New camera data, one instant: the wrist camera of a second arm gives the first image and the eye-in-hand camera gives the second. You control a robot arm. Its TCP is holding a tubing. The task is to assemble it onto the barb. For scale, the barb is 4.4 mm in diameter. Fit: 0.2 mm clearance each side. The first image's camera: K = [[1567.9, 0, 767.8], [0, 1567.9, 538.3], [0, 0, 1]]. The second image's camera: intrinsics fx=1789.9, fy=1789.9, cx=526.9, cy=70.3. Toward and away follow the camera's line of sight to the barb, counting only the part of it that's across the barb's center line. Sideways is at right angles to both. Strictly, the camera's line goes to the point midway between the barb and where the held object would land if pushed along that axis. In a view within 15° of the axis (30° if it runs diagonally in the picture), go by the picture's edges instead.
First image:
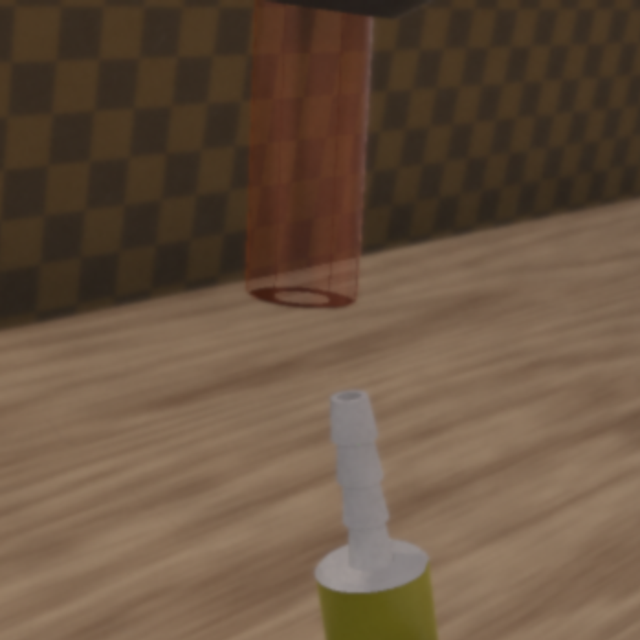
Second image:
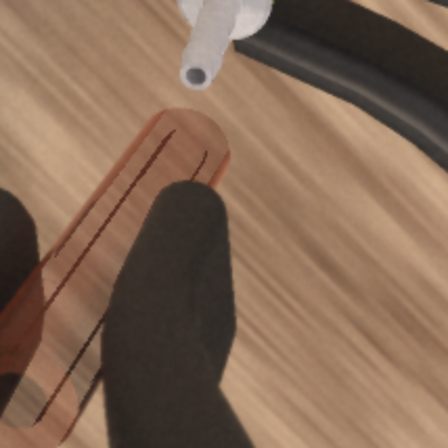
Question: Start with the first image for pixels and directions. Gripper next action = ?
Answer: Tilt the tubing's back end 10° left and 4° to the near side, pivoting on its leading end. Move the tubing 2.9 mm right and 0.7 mm to the far side. Then slide it straight on.
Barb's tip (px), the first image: (349, 396)
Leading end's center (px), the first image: (301, 297)
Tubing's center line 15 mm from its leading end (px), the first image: (309, 126)
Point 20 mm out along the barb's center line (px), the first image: (319, 181)
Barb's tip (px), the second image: (196, 76)
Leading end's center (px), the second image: (184, 150)
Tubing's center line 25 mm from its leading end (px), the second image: (114, 254)
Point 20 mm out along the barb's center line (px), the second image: (158, 180)
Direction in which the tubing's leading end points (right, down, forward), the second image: [0.07, -0.33, 0.94]
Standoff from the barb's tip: 10.0 mm
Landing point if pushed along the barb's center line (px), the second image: (201, 100)
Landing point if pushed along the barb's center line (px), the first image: (317, 402)
